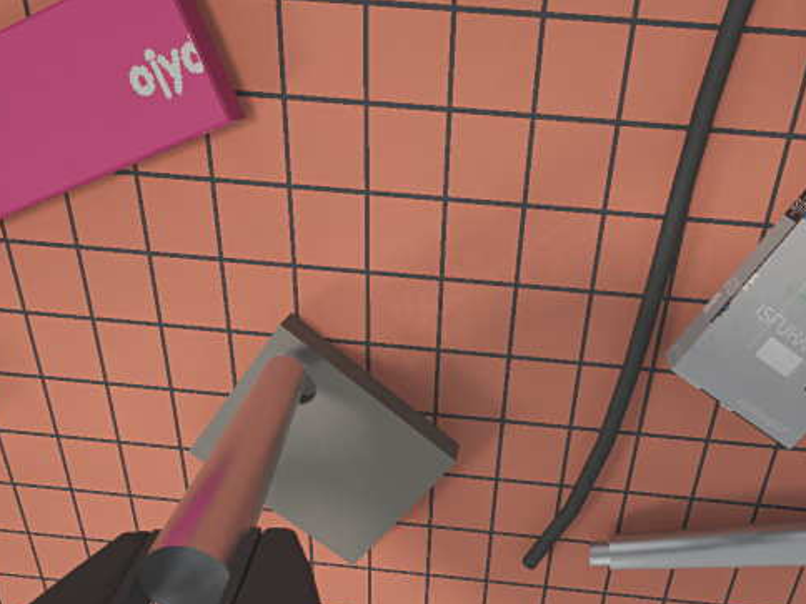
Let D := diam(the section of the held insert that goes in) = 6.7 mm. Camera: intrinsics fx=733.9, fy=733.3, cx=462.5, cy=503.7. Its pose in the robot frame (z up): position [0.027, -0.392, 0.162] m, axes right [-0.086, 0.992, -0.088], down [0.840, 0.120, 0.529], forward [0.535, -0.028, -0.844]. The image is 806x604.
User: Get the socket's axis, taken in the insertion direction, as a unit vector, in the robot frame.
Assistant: [0.00, 0.00, -1.00]
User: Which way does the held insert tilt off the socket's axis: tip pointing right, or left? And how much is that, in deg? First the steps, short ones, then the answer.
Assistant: Tip at (290, 365)
50 mm back along its center line: (232, 487)
If it were straight, that would be at (202, 477)
The difference has a component of 26.9 px right
At about 5.88 px/mm, that's 26.9 / 5.88 = 4.6 mm
Its back end leans asin(4.6 / 50) = 5° that way, so its tip points left
Final answer: Left, 5°
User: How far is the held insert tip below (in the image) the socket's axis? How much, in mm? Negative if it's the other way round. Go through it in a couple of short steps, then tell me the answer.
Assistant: Tip at (290, 365), socket at (298, 388)
Gap along the axis ≈ 2.7 mm
Pushed straight in, it lands at (293, 361)
Its miss has a component of 26.8 px up in the image
Scale that way ≈ 4.16 px/mm
Offset = 26.8 / 4.16 = 6.4 mm
Final answer: -6.4
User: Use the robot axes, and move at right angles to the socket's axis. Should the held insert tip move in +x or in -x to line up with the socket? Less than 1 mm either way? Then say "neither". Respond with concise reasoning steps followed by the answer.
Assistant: Move right ≈ 0.5 mm, along [-0.09, 1.00, 0.00]
Move down in the image ≈ 6.4 mm, along [1.00, 0.09, 0.00]
x: 0.5 × -0.09 + 6.4 × 1.0 = 6.4 mm
Final answer: +x
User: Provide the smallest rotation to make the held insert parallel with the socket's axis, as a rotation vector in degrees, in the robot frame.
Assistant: [5, -1, 0]
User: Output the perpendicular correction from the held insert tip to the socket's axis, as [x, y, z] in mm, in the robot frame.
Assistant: [6.4, 1.0, 0.0]
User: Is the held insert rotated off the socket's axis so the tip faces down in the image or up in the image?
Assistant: Up
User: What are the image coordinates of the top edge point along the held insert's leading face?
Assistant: (288, 351)
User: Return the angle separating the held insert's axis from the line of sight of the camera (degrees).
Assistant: 26°
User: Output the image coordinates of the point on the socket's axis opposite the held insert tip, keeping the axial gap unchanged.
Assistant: (295, 392)
